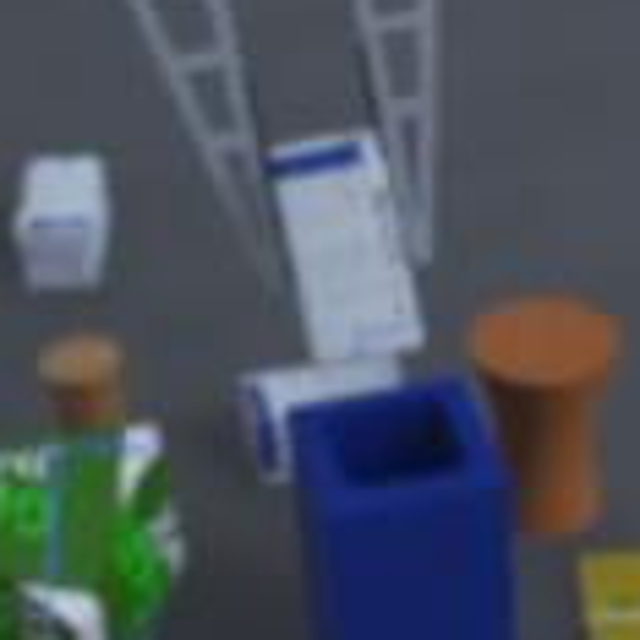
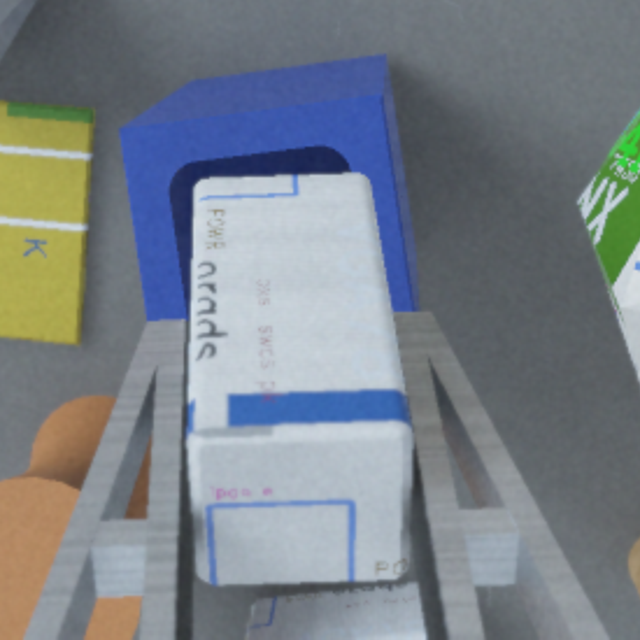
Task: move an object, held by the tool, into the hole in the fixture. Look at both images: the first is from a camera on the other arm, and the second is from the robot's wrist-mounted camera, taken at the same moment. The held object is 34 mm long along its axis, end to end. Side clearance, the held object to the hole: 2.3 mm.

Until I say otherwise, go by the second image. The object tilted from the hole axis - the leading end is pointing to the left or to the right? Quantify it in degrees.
7 degrees left
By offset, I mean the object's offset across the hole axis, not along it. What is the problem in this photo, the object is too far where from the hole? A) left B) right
B
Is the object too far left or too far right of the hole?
right
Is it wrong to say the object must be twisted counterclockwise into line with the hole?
No
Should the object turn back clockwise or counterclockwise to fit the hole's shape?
counterclockwise
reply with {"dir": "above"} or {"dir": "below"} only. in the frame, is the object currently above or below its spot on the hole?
{"dir": "above"}
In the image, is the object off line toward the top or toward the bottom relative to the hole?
Toward the top
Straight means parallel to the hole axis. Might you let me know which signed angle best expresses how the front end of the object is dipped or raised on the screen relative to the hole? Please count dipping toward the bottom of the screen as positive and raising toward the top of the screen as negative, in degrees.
-26°
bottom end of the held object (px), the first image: (367, 351)
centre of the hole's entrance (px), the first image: (394, 441)
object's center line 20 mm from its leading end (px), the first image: (340, 227)
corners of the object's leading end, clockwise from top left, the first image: (318, 354), (412, 334), (417, 348), (320, 368)
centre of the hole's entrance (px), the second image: (268, 245)
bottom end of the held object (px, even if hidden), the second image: (283, 241)
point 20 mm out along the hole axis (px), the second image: (250, 288)
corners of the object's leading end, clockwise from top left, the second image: (203, 180), (361, 175), (360, 298), (210, 303)
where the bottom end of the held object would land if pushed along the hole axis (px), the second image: (299, 198)
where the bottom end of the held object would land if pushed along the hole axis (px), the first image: (376, 463)
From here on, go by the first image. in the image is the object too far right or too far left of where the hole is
too far left
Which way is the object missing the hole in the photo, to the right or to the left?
It's missing it to the left.
